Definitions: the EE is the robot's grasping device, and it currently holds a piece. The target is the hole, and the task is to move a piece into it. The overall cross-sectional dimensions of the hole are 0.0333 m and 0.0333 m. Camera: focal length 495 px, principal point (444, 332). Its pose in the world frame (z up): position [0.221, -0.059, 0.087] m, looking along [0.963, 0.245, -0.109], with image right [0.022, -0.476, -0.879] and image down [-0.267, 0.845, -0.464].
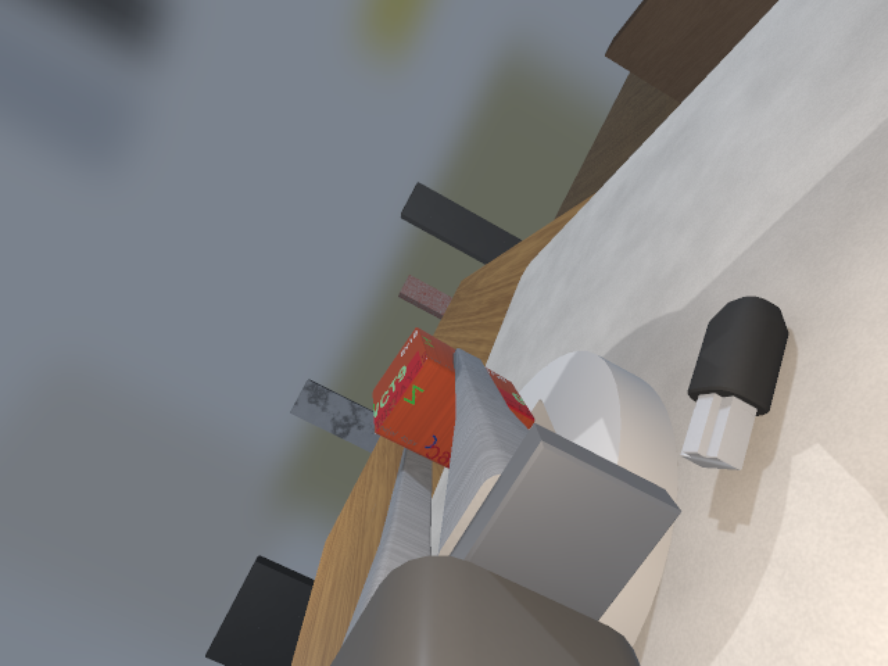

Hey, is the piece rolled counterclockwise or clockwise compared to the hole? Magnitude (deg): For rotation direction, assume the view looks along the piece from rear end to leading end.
1 degree counterclockwise

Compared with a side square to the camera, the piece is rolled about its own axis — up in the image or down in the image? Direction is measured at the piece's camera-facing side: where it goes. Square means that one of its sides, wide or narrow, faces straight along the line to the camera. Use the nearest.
Down

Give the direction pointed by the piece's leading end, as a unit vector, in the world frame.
[0.20, 0.10, -0.98]

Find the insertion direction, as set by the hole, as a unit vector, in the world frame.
[0.00, 0.00, -1.00]

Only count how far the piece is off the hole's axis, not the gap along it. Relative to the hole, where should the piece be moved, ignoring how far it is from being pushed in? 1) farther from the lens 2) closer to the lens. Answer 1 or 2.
2

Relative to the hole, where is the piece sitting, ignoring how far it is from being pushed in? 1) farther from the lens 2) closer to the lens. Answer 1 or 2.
1

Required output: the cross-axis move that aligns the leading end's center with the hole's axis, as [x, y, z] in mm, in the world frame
[-4.8, -0.1, 0.0]

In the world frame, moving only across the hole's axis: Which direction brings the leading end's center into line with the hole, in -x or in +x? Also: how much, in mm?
4.8 mm -x

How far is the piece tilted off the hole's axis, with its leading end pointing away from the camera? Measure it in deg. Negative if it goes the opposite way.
13

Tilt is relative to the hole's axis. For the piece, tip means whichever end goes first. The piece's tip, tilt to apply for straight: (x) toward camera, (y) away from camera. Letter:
x
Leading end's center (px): (498, 431)
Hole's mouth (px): (525, 449)
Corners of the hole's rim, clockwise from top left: (540, 397), (556, 435), (507, 509), (499, 461)
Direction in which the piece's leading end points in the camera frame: [0.81, 0.48, 0.32]
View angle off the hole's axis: 70 degrees
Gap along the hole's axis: 11.3 mm
